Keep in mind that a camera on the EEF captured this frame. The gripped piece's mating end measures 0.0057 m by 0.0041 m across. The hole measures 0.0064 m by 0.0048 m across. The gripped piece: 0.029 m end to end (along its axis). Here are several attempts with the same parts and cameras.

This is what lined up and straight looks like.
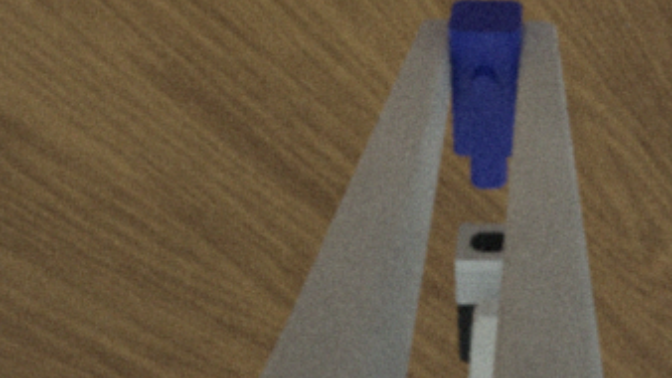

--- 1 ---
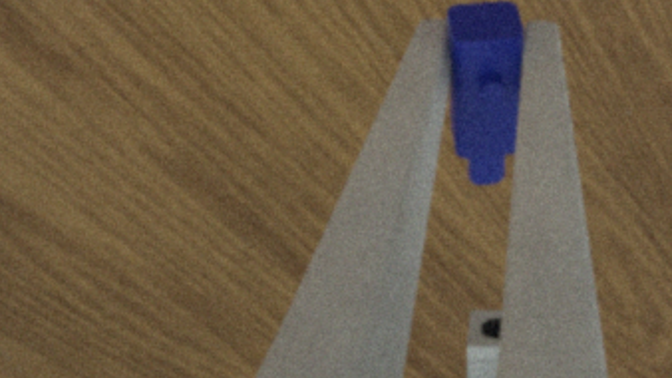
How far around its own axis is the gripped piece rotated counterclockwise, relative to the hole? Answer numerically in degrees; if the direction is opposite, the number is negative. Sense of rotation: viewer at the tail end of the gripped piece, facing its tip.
12

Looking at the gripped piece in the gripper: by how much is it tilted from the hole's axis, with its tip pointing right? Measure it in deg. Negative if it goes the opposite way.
0
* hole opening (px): (500, 328)
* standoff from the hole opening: 28 mm

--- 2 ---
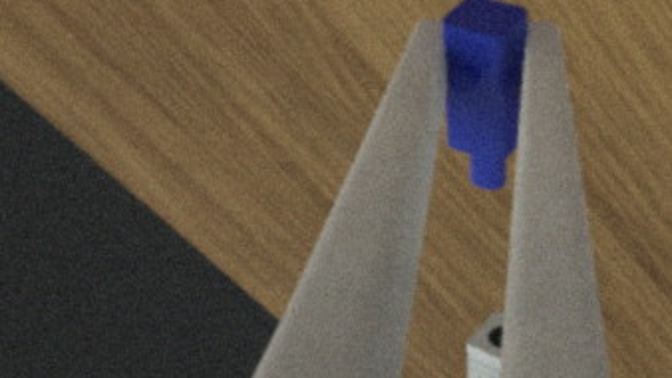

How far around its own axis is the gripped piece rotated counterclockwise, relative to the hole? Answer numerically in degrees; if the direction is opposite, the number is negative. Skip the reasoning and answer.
6

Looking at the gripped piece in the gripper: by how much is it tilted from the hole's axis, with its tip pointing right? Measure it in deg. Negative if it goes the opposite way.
0
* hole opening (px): (507, 338)
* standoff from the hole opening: 32 mm

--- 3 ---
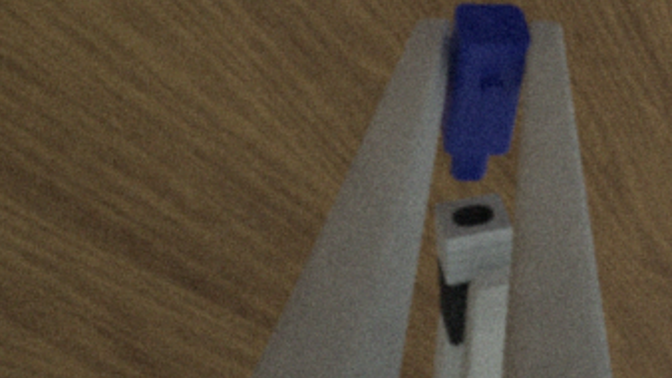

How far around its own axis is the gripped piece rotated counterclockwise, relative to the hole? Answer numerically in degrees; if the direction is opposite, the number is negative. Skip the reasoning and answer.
-4

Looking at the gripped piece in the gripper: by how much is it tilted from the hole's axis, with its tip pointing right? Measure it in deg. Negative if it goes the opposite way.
-8
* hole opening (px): (472, 215)
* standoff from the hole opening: 6 mm
